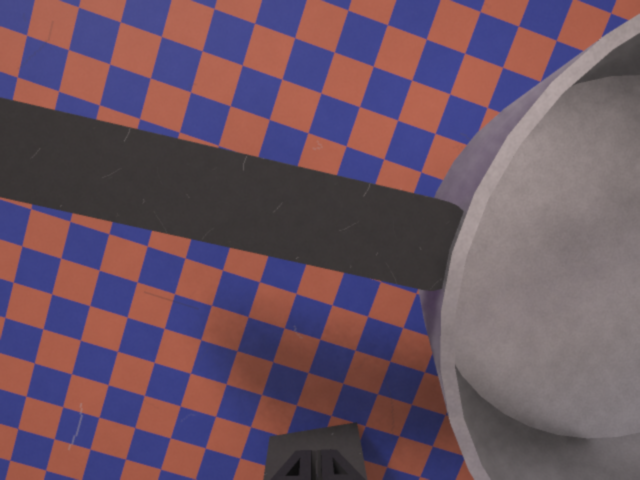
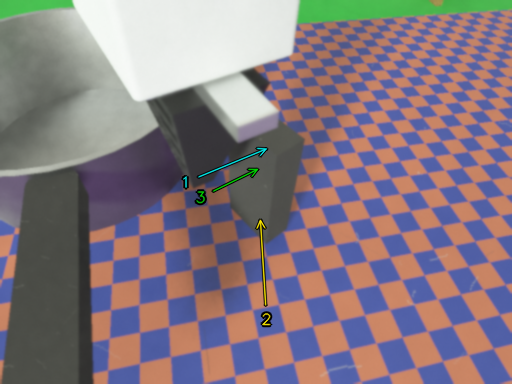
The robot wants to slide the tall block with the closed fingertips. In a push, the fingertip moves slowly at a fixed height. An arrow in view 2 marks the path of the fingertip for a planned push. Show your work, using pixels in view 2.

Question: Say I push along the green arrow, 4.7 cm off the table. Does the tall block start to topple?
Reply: Center of mass: (260, 179)
Path: (213, 191) to (257, 169)
The push is 4.7 cm up, and the edge of the base is 0.9 cm past the center of mass.
Tipping takes table friction over about 0.2, and most tables have more.
Answer: Yes.
